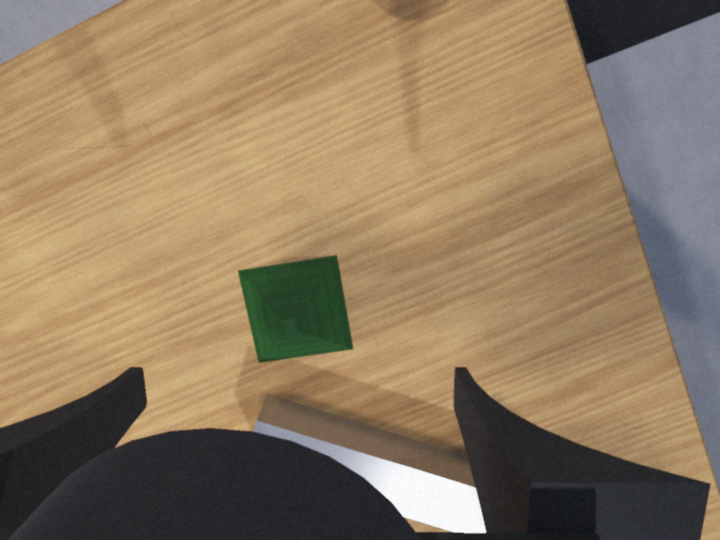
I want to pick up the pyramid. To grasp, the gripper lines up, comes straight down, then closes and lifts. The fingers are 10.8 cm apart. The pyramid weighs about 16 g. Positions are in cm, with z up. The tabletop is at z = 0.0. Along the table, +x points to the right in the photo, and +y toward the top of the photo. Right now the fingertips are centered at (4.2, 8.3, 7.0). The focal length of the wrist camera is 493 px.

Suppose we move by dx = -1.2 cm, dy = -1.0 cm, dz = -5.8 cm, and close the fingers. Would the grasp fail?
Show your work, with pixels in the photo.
Open fingertips: (176, 347) and (406, 347)
Their height above the table: 1.2 cm
Way in: clear.
The fingers overlap it by 0.6 cm from their tips.
They meet a corner or a slope.
That's too steep for friction to hold.
Answer: Yes.
